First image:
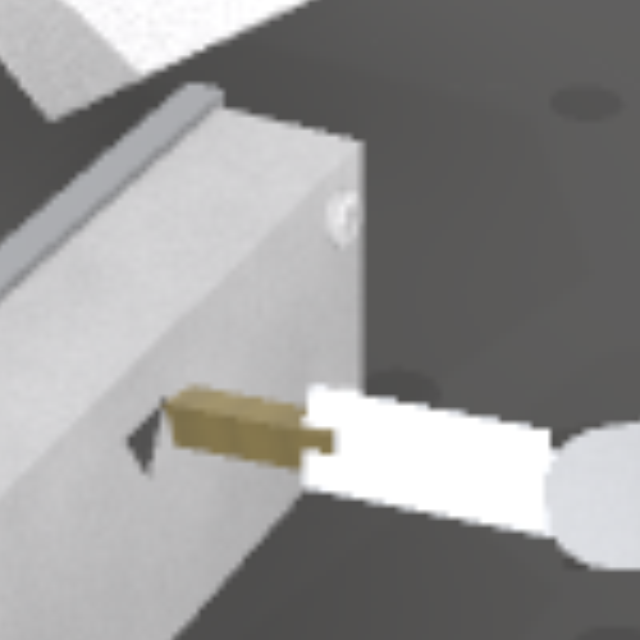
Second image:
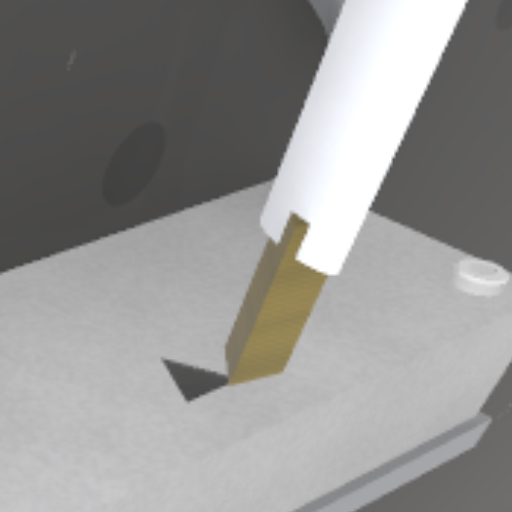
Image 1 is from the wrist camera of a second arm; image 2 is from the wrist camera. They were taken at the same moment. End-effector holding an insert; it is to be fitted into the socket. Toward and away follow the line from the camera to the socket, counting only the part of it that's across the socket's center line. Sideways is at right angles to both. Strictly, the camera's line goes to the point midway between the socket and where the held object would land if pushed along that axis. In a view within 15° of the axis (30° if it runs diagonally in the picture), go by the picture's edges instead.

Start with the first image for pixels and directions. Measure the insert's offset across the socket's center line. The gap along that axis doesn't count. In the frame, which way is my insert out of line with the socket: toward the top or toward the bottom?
top

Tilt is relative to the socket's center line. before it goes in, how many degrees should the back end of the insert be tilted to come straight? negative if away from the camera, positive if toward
+3°

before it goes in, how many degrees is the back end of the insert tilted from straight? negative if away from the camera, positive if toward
-3°

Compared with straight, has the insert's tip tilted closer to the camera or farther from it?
Closer to the camera.

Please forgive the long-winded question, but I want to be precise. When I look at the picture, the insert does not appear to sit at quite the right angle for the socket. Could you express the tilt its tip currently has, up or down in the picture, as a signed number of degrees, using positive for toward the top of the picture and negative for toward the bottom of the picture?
-5°

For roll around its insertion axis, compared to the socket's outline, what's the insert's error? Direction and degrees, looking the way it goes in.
Clockwise 15°

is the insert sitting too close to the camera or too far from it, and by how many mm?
too close to the camera, 2.6 mm

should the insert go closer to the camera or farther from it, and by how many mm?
farther from the camera, 2.6 mm

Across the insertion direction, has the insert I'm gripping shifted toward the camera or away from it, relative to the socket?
It has shifted toward the camera.
